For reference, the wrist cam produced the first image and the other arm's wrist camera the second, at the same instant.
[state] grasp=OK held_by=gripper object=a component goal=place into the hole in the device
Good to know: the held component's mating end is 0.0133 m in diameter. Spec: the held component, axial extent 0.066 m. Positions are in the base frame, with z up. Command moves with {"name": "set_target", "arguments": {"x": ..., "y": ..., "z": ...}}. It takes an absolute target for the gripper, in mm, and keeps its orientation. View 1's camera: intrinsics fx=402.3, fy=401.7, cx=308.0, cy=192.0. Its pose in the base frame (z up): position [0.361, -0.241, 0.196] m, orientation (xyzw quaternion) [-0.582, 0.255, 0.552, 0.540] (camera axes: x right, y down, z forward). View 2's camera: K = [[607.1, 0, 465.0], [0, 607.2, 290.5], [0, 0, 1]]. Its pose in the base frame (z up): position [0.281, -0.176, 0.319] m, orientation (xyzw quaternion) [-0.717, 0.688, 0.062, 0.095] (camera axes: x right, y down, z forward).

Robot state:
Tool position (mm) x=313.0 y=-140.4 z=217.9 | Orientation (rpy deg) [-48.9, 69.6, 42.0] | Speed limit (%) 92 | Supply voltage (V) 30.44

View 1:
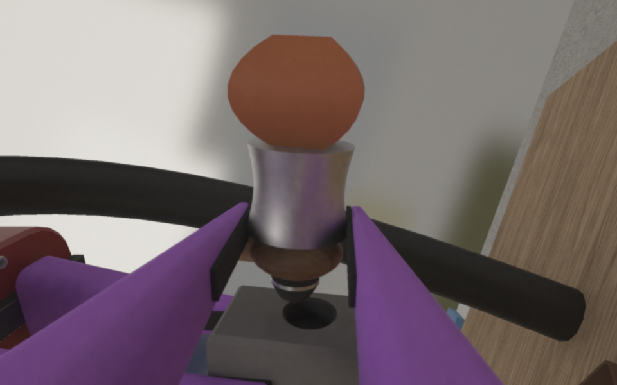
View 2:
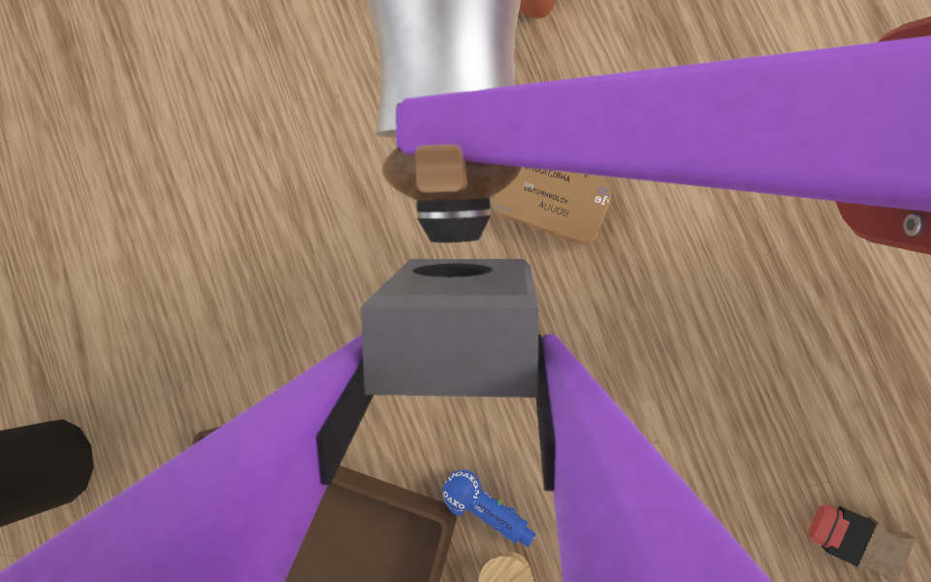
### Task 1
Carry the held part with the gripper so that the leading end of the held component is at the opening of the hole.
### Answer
{"name": "set_target", "arguments": {"x": 308.0, "y": -138.9, "z": 212.4}}

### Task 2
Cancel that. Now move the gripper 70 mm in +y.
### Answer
{"name": "set_target", "arguments": {"x": 313.0, "y": -70.4, "z": 217.9}}

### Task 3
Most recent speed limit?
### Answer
92%
